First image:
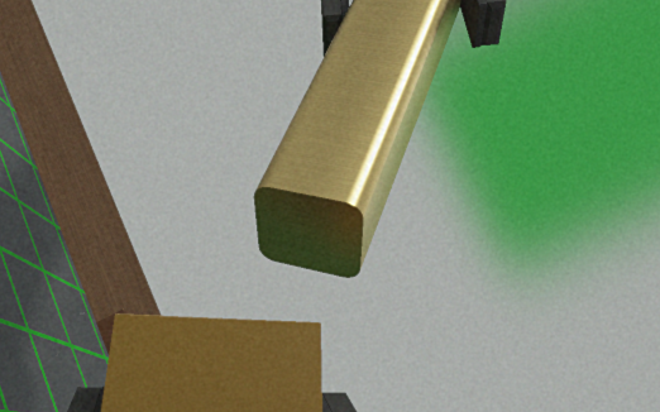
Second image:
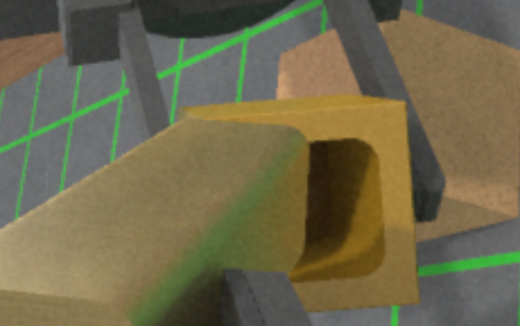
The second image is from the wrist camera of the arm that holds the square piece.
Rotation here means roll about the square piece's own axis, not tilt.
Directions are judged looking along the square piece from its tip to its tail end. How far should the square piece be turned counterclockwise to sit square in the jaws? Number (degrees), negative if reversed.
0
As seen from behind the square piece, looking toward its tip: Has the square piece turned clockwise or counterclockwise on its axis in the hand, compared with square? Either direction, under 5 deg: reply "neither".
neither
